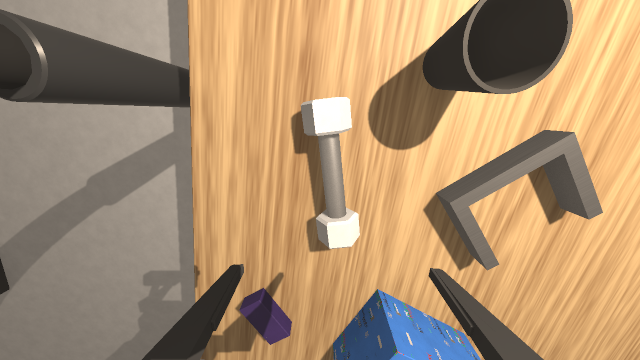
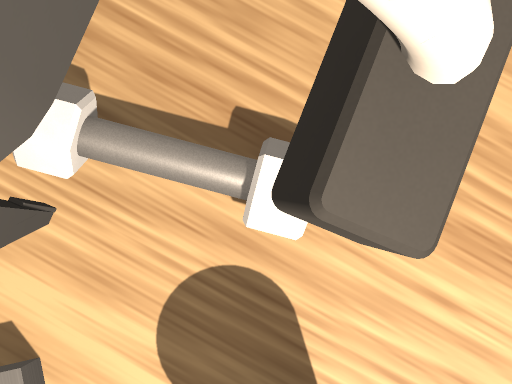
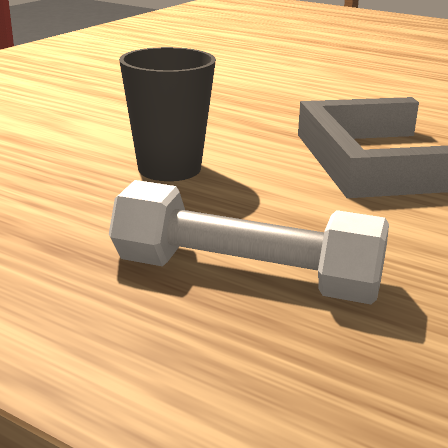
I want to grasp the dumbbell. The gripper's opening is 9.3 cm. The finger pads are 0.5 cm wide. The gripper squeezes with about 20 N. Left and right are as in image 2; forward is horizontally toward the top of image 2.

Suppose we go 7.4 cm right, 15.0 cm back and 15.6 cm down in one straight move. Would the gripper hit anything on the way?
Yes.
